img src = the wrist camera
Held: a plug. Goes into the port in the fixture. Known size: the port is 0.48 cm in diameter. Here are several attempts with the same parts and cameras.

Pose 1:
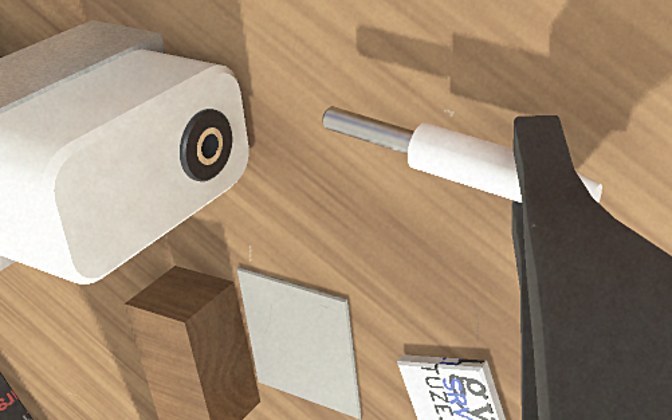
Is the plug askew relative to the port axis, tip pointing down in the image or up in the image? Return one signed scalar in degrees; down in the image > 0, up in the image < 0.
-4
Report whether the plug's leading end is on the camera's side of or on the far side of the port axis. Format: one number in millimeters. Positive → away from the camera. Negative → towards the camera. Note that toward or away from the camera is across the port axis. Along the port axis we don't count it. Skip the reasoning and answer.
-2
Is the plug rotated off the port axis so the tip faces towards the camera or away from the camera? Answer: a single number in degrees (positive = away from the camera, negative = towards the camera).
-2
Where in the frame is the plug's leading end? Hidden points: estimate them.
[327, 116]
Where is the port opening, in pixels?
[209, 146]
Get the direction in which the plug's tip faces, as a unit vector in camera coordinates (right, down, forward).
[-0.87, -0.30, 0.39]

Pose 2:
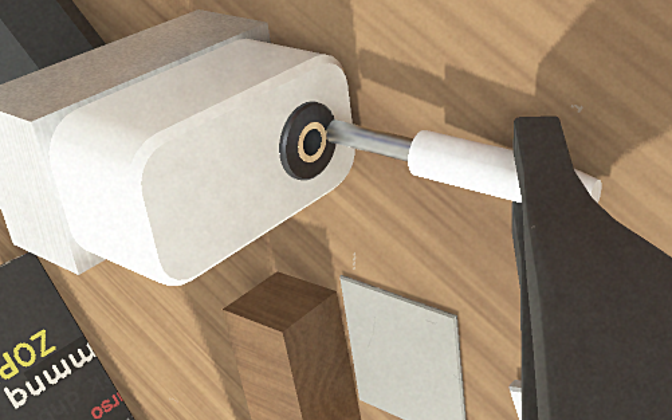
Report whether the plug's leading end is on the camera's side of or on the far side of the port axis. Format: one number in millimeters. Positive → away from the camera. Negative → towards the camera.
+4
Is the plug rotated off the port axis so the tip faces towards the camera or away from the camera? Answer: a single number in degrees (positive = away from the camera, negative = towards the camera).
-6
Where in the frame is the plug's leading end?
[330, 130]
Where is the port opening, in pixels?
[312, 142]
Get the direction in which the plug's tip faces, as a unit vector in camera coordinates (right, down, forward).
[-0.86, -0.24, 0.45]

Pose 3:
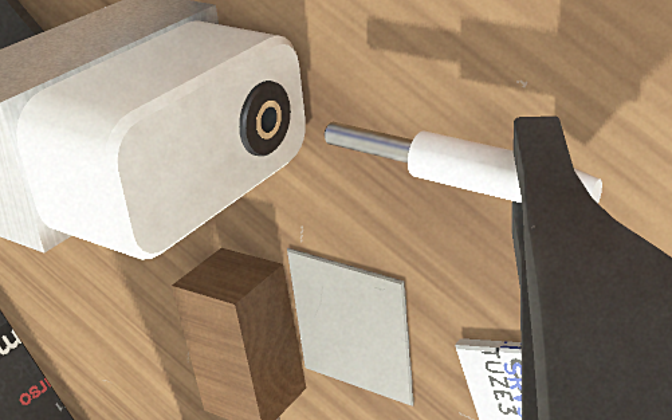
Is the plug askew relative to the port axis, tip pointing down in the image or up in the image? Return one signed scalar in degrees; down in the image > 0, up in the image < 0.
0
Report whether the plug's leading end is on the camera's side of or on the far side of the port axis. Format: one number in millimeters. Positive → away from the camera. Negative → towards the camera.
0
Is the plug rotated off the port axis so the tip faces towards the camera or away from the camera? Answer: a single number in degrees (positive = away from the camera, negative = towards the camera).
0
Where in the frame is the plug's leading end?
[328, 132]
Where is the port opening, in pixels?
[269, 119]
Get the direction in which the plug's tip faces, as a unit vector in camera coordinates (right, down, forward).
[-0.87, -0.23, 0.44]
